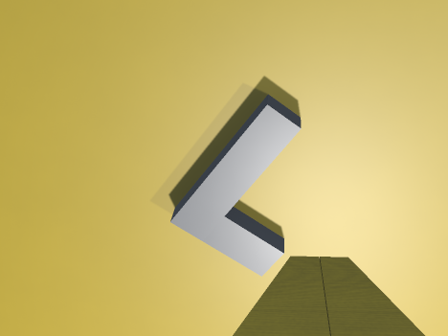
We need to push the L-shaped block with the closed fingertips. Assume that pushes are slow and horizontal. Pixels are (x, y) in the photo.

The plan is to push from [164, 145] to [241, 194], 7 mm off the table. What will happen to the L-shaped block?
It slides along with almost no turn.
